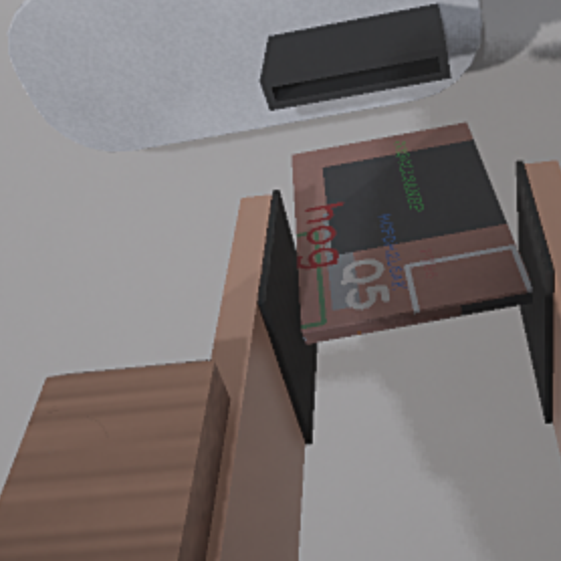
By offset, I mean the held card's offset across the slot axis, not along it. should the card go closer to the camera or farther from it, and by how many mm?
closer to the camera, 3 mm
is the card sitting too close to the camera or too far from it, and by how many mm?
too far from the camera, 3 mm
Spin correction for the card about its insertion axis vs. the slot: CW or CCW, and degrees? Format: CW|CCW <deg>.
CCW 3.2
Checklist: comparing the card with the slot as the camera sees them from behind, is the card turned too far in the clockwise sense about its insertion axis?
Yes
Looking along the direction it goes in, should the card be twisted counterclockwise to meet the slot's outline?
Yes.
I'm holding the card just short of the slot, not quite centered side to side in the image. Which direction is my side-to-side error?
Rightward.
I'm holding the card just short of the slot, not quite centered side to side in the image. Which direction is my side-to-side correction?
Leftward.
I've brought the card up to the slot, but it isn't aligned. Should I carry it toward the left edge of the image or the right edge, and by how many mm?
The left edge, 3 mm
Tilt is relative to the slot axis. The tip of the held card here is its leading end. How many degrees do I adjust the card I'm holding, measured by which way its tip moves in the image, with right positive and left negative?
5.8°
